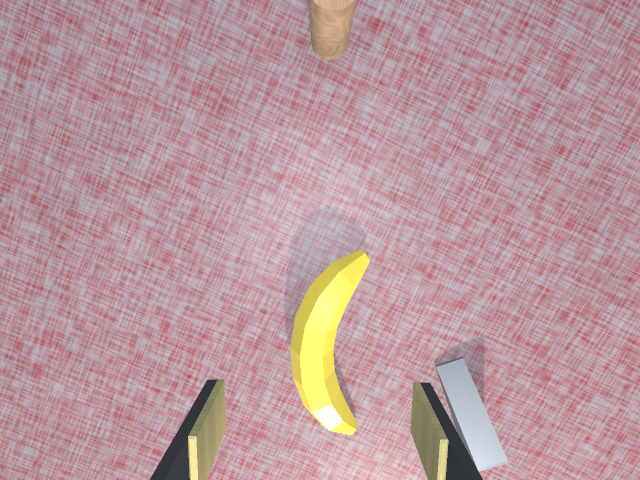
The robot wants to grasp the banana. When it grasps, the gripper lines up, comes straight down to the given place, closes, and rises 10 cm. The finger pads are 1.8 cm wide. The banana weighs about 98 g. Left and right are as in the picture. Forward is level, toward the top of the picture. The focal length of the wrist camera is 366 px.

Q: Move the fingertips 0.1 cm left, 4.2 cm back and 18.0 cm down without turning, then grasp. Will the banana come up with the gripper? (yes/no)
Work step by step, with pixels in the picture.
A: Open fingertips: [282, 320] and [355, 321]
Their height above the table: 0.4 cm
Way in: clear.
The fingers overlap it by 2.7 cm from their tips.
Width at the pads: 3.9 cm
Once gripped, the pads press on it about 5° from head-on.
Weight: about 98 g
Center of mass: [323, 347], 2.1 cm horizontally from the middle of where it's gripped
The pads can hold that.
Answer: yes

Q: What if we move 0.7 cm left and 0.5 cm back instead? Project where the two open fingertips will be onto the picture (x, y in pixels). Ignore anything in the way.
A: [205, 419] and [389, 421]

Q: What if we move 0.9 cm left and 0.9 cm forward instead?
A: [196, 378] and [385, 381]

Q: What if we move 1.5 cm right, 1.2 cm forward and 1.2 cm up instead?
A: [265, 391] and [475, 394]

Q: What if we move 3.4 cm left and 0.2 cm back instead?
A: [122, 407] and [307, 410]

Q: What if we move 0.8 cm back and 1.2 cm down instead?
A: [235, 404] and [402, 406]

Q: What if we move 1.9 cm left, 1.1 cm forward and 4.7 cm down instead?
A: [209, 318] and [345, 320]

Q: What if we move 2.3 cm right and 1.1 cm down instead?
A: [296, 385] and [466, 387]

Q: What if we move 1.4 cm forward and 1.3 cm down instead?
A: [233, 345] and [404, 347]
